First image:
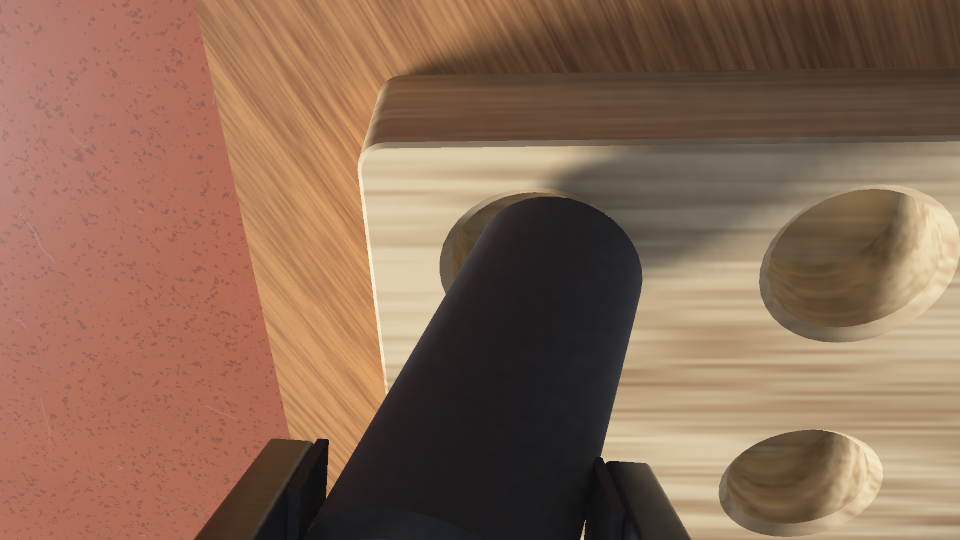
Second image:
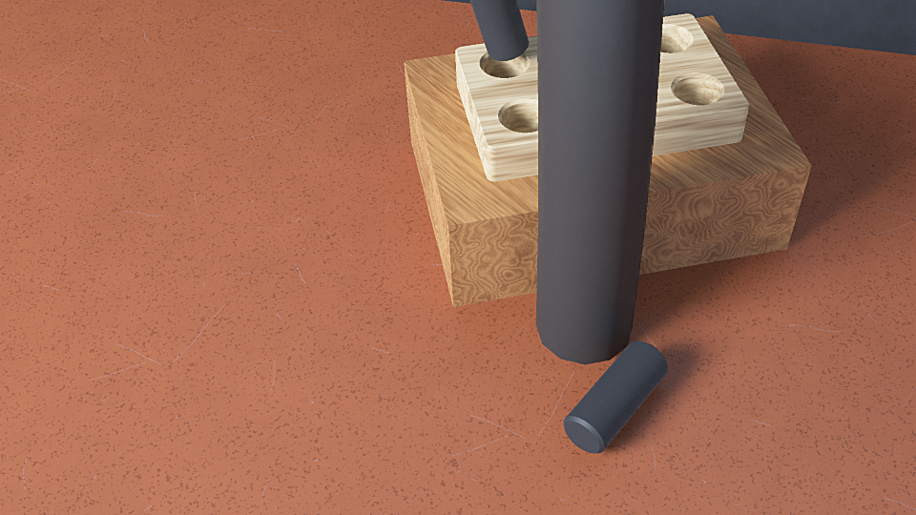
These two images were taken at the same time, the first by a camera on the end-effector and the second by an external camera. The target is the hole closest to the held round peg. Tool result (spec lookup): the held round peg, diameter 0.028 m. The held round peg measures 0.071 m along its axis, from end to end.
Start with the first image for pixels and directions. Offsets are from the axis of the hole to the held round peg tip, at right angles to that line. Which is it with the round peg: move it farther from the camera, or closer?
Move it farther from the camera, 5 mm.

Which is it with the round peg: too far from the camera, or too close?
Too close to the camera, 5 mm.

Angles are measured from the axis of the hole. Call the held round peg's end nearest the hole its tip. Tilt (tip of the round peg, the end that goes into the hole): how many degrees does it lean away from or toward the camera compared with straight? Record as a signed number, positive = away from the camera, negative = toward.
4.7°

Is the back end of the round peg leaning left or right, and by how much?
Left, 14.0°

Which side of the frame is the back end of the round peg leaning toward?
Left
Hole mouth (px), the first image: (534, 270)
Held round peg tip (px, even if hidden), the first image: (559, 266)
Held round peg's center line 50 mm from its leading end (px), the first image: (474, 476)
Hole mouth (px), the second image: (504, 62)
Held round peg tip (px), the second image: (509, 49)
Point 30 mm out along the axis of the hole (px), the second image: (504, 23)
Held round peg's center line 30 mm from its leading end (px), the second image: (497, 11)
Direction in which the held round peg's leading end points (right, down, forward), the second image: [0.29, 0.66, 0.69]
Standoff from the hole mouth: 6 mm
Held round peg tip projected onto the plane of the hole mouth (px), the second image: (509, 57)
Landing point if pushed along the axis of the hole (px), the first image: (557, 246)

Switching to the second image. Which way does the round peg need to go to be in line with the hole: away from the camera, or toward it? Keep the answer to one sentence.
It needs to go toward the camera.
